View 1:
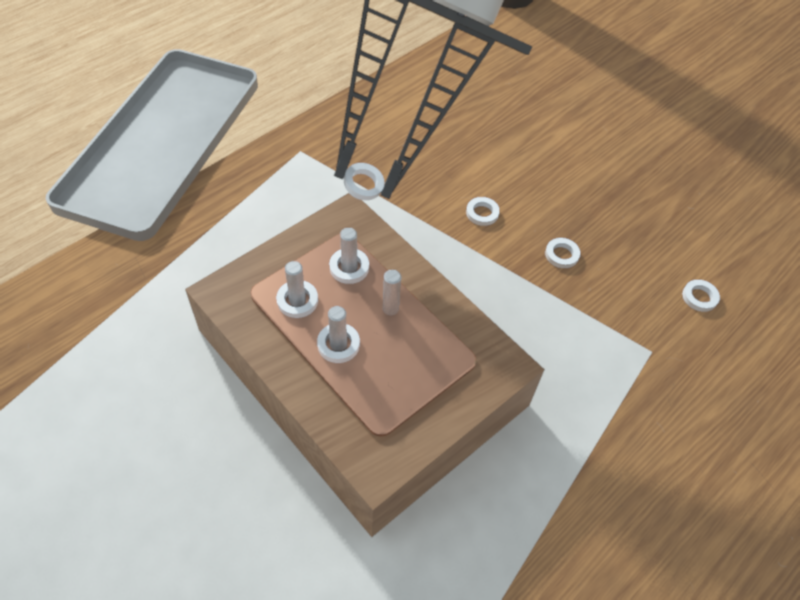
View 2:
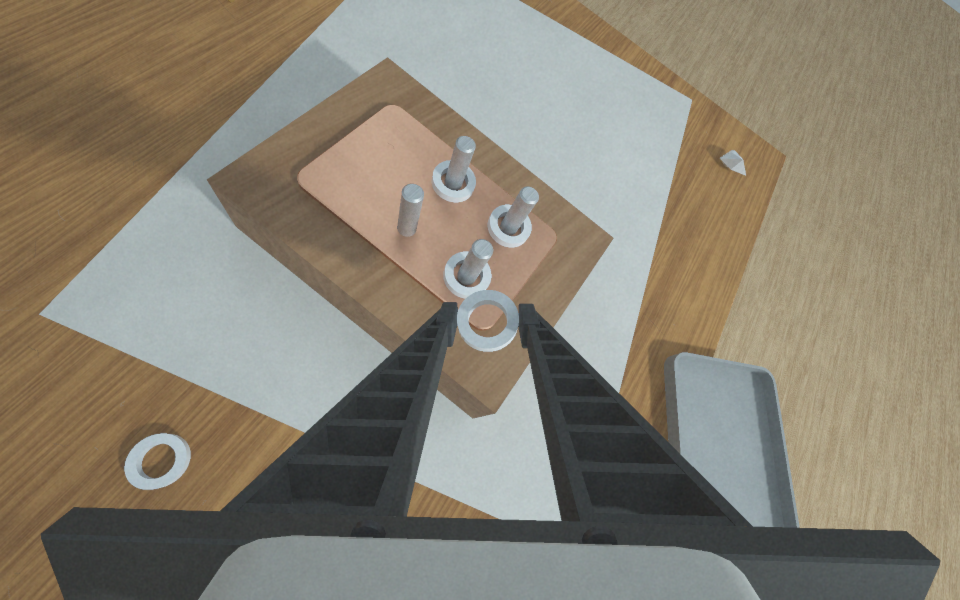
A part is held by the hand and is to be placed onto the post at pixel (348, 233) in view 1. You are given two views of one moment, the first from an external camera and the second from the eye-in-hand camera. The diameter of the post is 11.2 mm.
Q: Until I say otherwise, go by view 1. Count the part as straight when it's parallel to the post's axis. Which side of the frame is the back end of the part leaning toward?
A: Right
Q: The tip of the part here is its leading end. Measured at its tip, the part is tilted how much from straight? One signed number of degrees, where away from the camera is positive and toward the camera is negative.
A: +7°
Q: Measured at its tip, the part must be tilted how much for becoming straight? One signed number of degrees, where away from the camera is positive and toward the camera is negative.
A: -7°
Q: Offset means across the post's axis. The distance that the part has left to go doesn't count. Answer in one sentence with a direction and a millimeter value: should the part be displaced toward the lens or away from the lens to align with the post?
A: It should be displaced 38.9 mm toward the lens.
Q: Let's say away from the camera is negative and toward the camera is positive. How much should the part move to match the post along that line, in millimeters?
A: +38.9 mm
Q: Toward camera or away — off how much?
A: 38.9 mm away from the camera.
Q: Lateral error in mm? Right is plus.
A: 9.8 mm
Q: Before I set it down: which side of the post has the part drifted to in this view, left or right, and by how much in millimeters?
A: Right, 9.8 millimeters
